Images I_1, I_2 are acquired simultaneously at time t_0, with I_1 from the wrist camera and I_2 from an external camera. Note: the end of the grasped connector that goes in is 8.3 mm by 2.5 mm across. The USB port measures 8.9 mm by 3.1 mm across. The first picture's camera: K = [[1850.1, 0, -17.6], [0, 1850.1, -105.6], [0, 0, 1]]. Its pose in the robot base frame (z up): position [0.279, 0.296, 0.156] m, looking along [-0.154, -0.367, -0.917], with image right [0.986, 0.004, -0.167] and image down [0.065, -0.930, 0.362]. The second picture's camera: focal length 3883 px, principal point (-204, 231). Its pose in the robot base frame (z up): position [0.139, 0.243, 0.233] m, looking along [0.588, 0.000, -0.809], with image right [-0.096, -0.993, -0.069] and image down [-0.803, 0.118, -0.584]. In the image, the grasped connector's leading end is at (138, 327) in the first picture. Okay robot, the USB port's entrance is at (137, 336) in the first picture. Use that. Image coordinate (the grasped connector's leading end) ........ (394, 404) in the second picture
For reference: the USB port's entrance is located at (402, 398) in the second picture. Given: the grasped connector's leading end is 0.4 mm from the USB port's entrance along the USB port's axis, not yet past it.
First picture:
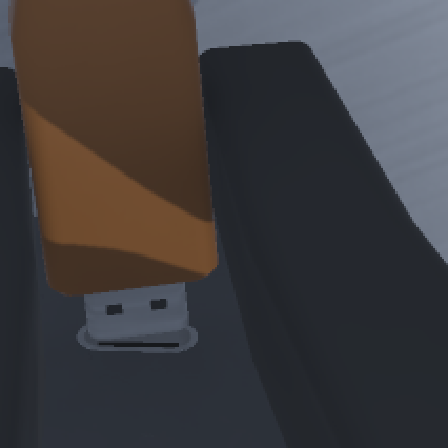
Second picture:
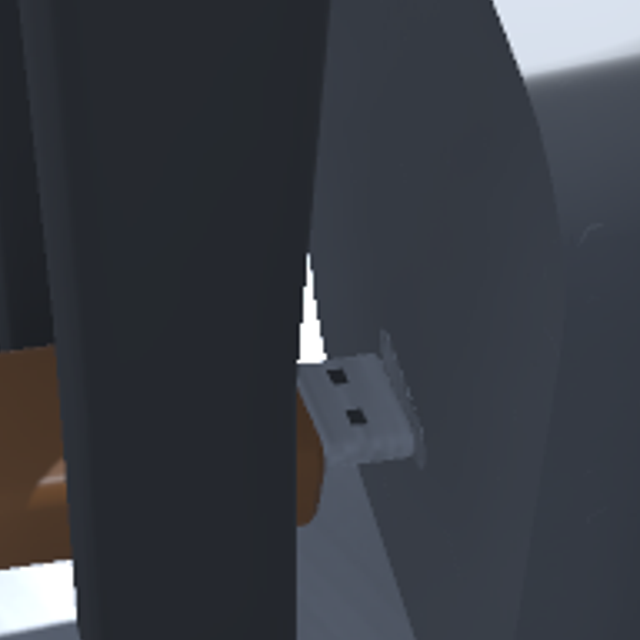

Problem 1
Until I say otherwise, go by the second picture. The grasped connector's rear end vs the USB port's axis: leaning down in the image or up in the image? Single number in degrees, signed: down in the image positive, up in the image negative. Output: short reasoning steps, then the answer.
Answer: Leading end at (394, 404)
20 mm back along its center line: (89, 447)
If it were straight, that would be at (84, 467)
The difference has a component of 18.4 px up in the image
At about 16.09 px/mm, that's 18.4 / 16.09 = 1.1 mm
Its rear end leans asin(1.1 / 20) = 3° that way, so its leading end points down in the image
Answer: -3
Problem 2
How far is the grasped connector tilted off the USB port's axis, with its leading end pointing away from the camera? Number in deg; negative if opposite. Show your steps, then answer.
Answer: If it were straight, the grasped connector would be seen about 79° from end-on
It's seen about 71° from end-on
Its rear end leans 79 - 71 = 8° closer to the camera, so its leading end points farther from the camera
Answer: 8
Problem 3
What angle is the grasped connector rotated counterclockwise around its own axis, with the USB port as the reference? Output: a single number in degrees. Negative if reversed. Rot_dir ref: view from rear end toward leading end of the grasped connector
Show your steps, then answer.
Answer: Across its leading end, its midline runs from (373, 359) to (416, 449)
Matched to the USB port, that would run from (375, 351) to (414, 457)
So it's rolled about 11° counterclockwise
Answer: 11
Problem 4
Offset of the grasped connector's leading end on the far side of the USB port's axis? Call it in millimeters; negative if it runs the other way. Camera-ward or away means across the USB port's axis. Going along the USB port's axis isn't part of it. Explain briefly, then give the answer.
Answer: The second picture: leading end at (394, 404), USB port at (402, 398)
The first picture: leading end at (138, 327), USB port at (137, 336)
Let g be the gap along the axis, d the offset away from the second picture's camera, and s the offset downward in the second picture
s ≈ 0.3 mm
In the second picture it looks 0.5 mm out along the axis: 0.98 g + 0.2 d = 0.5
In the first picture it looks 0.2 mm across the axis (right is positive): 0.63 d - 0.77 s = 0.2
Solving: g = 0.4 mm, d = 0.7 mm
Answer: 0.7
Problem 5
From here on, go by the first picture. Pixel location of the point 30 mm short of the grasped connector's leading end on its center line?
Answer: (101, 24)
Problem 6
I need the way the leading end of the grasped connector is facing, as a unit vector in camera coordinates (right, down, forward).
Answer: [0.13, 0.87, 0.47]
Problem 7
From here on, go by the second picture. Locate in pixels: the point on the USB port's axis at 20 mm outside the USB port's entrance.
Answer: (91, 461)
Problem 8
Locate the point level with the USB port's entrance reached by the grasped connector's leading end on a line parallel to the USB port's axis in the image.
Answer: (401, 402)
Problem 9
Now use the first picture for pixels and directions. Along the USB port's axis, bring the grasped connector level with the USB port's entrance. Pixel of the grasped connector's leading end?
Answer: (139, 332)
